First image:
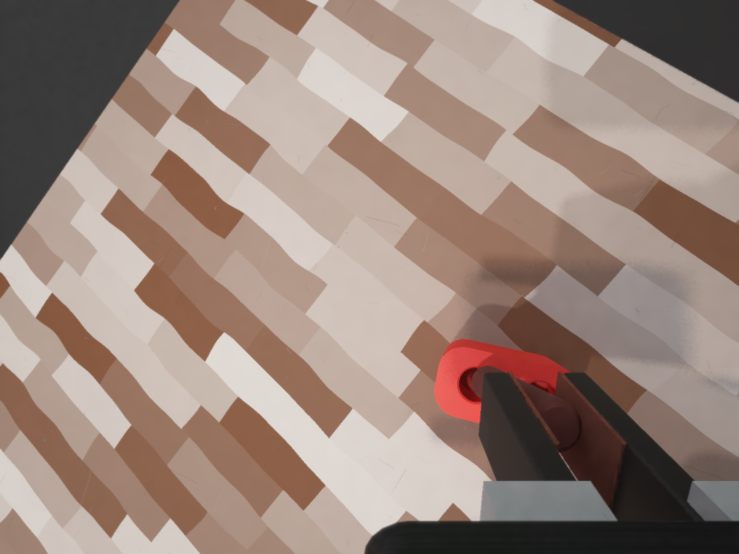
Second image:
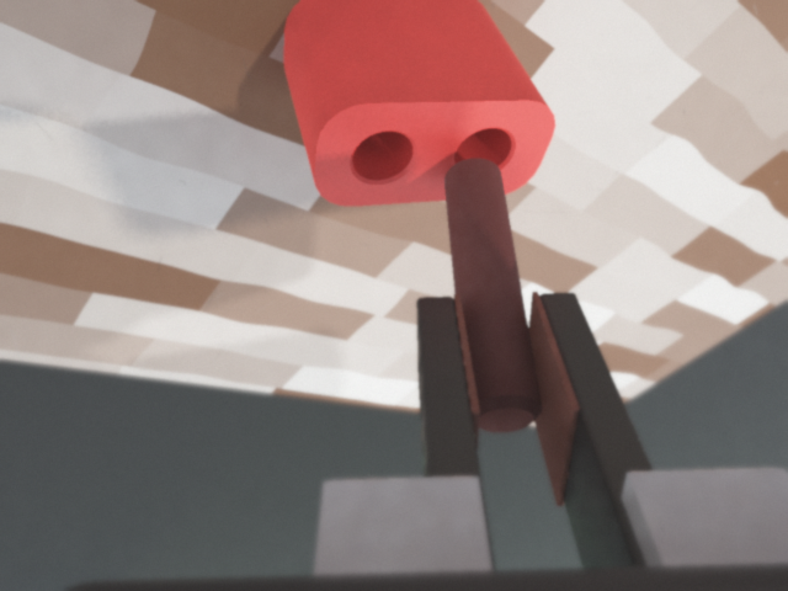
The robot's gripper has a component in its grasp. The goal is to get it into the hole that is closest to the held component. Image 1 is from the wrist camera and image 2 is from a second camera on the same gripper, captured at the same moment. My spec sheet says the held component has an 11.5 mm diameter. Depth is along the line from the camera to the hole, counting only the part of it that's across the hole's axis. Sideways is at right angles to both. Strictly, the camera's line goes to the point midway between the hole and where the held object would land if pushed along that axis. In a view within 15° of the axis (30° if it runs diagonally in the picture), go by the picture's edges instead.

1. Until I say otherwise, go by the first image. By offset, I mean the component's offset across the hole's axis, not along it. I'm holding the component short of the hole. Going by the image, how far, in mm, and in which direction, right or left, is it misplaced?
3 mm, right
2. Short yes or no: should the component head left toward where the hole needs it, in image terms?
Yes
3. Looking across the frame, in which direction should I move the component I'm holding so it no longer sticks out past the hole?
To the left.
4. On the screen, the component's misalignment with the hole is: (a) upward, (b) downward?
(a) upward
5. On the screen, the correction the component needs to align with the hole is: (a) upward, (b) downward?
(b) downward
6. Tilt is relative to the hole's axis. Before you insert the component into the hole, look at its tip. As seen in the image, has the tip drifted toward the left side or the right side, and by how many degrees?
The left side, 13 degrees
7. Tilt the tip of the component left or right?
Right
